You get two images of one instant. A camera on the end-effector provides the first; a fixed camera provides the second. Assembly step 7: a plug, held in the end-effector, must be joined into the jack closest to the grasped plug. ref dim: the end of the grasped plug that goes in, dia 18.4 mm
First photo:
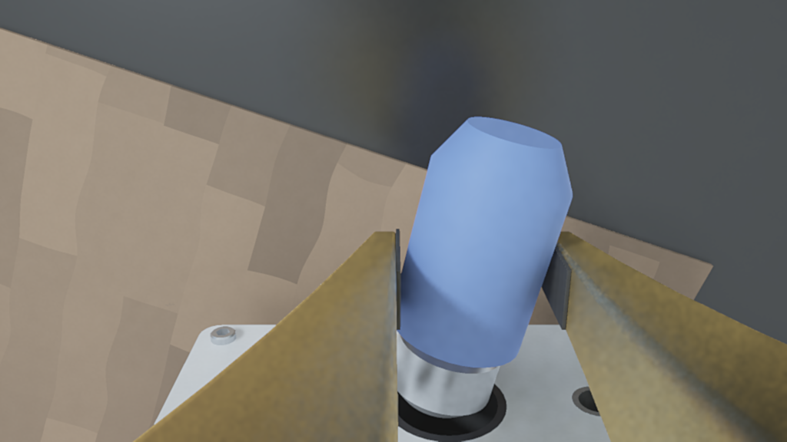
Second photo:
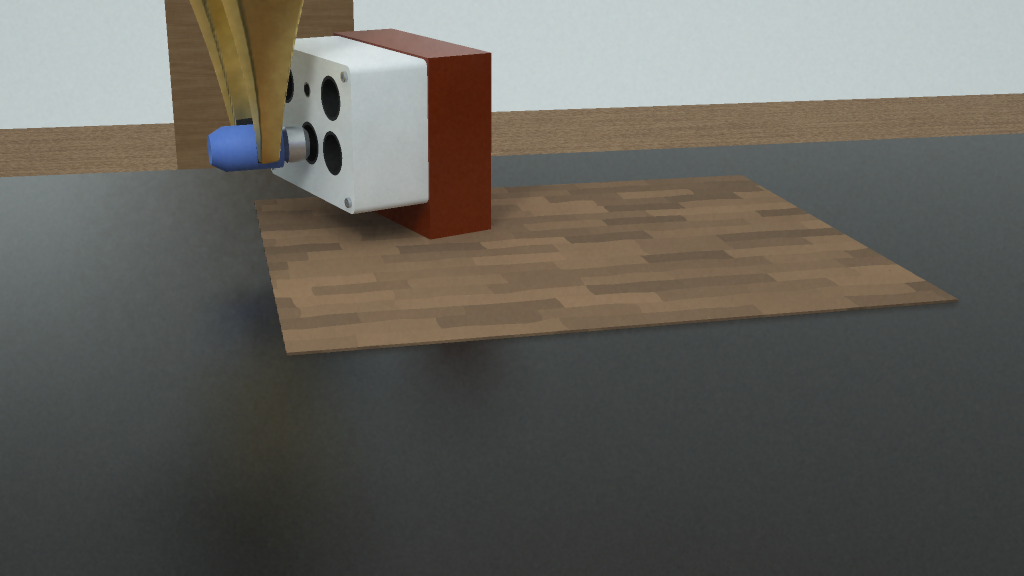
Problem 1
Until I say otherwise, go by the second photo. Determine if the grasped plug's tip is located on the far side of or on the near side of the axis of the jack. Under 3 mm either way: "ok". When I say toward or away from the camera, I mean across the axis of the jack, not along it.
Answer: ok
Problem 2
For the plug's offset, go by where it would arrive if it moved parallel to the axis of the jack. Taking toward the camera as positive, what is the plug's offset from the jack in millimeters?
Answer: 2 mm
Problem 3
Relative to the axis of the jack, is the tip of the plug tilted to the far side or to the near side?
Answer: Near side
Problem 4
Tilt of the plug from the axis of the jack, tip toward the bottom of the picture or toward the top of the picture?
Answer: Down
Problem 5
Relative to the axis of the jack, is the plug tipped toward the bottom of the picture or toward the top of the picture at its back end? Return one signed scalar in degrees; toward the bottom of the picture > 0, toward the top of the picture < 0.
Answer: -3
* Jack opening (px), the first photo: (445, 401)
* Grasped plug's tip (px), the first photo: (435, 394)
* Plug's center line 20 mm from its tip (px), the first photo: (464, 298)
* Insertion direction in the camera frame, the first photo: [0.00, 0.93, 0.37]
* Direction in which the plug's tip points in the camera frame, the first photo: [-0.22, 0.91, 0.36]
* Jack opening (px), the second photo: (309, 143)
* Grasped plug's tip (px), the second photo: (307, 143)
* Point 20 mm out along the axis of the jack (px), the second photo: (273, 147)
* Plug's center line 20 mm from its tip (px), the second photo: (268, 146)
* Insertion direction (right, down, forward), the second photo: [0.84, -0.17, 0.52]
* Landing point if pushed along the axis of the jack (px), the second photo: (310, 142)
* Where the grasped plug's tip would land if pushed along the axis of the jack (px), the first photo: (434, 402)
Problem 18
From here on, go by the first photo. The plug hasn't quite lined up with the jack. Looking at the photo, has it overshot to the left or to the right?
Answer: It has overshot to the left.
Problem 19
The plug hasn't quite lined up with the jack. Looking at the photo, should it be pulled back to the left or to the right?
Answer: It should be pulled back to the right.
